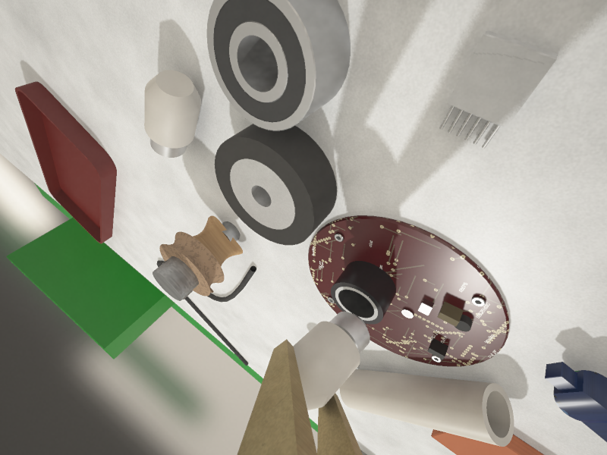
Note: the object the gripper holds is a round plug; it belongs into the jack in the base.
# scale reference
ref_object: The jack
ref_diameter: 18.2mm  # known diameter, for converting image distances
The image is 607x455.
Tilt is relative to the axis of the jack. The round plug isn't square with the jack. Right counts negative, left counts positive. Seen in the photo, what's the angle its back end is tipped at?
11°
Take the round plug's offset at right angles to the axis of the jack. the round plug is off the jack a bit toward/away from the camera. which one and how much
away, 2.6 mm
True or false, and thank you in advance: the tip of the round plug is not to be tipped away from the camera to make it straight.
True
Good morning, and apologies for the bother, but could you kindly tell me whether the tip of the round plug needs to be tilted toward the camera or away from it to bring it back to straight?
Toward
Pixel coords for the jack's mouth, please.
(355, 303)
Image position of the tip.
(356, 325)
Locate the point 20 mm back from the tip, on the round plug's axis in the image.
(327, 354)
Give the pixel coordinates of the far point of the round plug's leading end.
(351, 331)
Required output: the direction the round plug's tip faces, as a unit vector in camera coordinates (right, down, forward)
[0.69, -0.40, 0.61]
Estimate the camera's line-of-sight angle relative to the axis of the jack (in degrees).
59
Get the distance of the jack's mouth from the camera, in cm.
15.1 cm
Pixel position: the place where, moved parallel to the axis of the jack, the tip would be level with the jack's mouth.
(363, 312)
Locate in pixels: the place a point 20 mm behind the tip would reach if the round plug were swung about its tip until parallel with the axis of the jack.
(334, 362)
